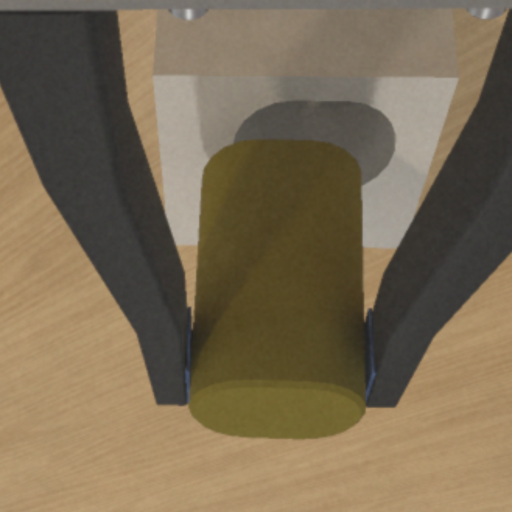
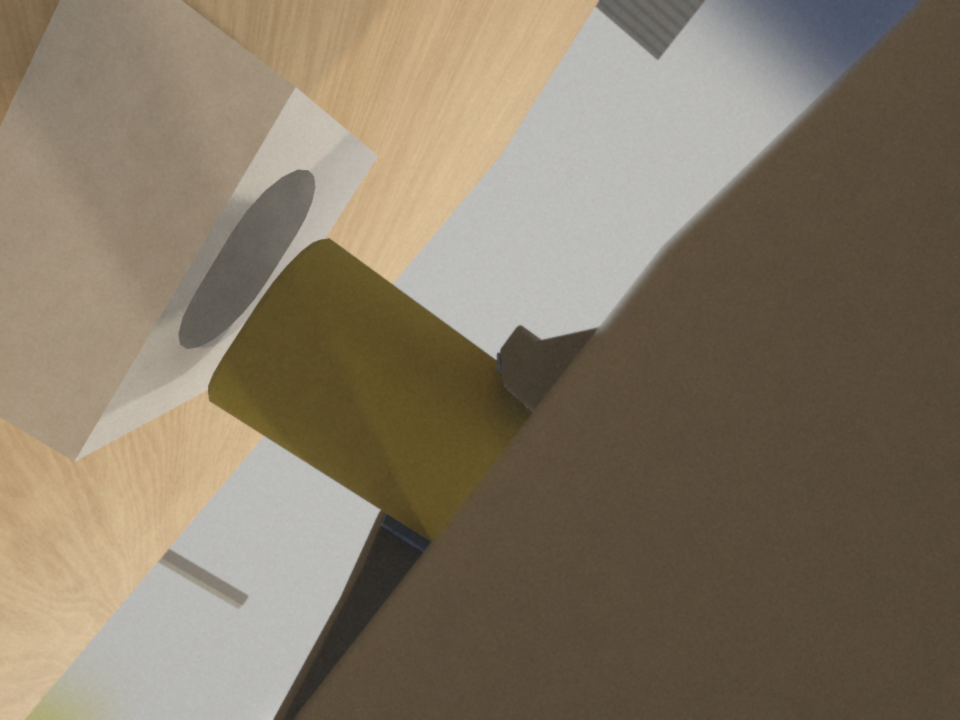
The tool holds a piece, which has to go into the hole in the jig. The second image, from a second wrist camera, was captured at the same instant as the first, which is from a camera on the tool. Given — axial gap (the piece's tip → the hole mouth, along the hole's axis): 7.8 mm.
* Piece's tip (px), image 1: (281, 179)
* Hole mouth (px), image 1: (313, 149)
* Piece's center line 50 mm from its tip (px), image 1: (277, 348)
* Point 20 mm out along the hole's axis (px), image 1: (314, 211)
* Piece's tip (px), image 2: (268, 317)
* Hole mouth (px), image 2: (251, 262)
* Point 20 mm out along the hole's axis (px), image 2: (337, 321)
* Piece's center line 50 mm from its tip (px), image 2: (463, 450)
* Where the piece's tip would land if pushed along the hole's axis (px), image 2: (235, 294)
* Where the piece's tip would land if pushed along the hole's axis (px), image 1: (281, 155)

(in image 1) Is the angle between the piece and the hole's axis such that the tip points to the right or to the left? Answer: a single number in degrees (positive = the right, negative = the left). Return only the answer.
+1

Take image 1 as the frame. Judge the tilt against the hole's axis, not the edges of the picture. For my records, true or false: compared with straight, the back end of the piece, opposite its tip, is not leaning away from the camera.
False

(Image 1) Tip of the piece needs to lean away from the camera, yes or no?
Yes

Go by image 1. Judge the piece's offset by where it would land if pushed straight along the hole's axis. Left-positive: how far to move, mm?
-8.4 mm

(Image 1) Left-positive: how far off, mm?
8.4 mm

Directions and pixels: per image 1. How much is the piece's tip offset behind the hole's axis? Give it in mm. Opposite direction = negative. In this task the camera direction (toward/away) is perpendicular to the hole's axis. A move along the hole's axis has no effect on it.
+1.3

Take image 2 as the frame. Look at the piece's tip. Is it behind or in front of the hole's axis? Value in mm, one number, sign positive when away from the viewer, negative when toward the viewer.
+4.6
